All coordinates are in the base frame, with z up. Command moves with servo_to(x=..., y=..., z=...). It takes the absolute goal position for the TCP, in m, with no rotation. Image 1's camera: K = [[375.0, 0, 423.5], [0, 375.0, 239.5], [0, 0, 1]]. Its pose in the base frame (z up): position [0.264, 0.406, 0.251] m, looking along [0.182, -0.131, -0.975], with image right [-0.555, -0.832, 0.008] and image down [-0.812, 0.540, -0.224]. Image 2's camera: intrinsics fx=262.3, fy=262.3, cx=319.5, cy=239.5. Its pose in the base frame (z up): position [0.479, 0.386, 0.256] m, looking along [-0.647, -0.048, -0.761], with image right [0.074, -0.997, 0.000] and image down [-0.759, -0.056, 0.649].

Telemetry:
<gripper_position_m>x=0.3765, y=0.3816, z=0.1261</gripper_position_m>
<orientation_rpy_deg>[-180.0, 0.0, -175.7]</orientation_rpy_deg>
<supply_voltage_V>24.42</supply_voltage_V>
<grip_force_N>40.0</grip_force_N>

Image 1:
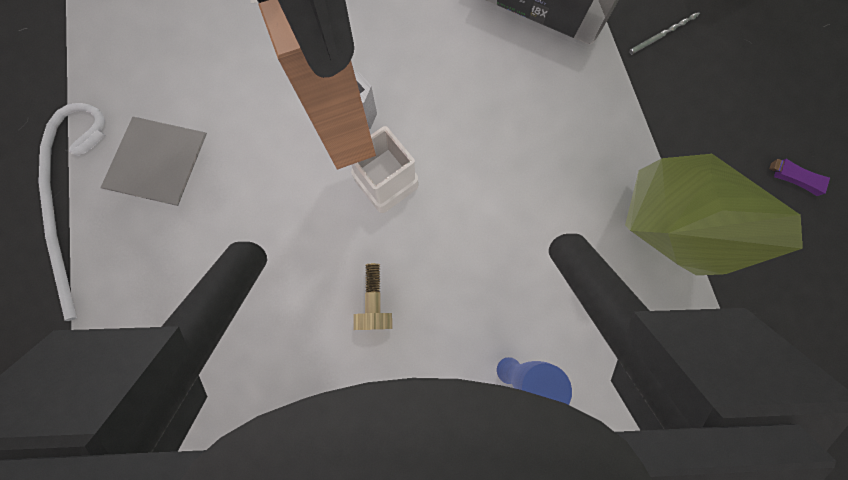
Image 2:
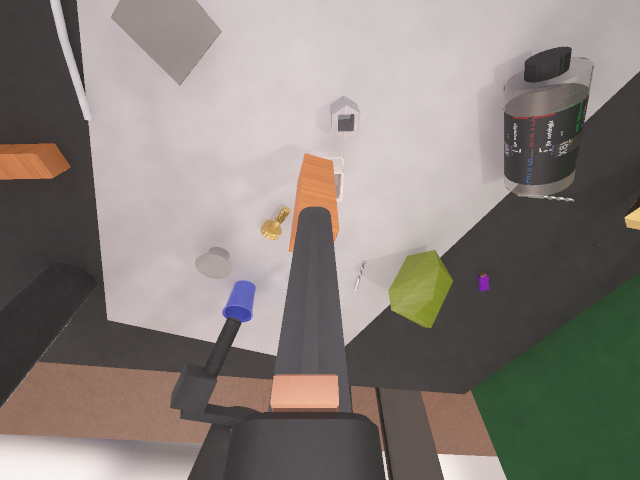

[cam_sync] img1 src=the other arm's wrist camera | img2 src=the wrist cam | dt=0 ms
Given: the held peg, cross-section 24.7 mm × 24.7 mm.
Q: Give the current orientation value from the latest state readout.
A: [-180.0, 0.0, -175.7]
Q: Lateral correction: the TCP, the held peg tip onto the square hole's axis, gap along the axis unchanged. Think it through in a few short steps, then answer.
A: Now at x=0.3765, y=0.3816, z=0.1261
Move by x=-0.0163, y=-0.0114, z=0.0000
x: 0.3765 - 0.0163 = 0.3602
y: 0.3816 - 0.0114 = 0.3702
z: 0.1261 + 0.0000 = 0.1261
Answer: servo_to(x=0.3602, y=0.3702, z=0.1261)
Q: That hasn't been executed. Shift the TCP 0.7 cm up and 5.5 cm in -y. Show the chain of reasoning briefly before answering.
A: Now at x=0.3765, y=0.3816, z=0.1261
Move by x=0.0000, y=-0.0550, z=0.0070
x: 0.3765 + 0.0000 = 0.3765
y: 0.3816 - 0.0550 = 0.3266
z: 0.1261 + 0.0070 = 0.1331
Answer: servo_to(x=0.3765, y=0.3266, z=0.1331)
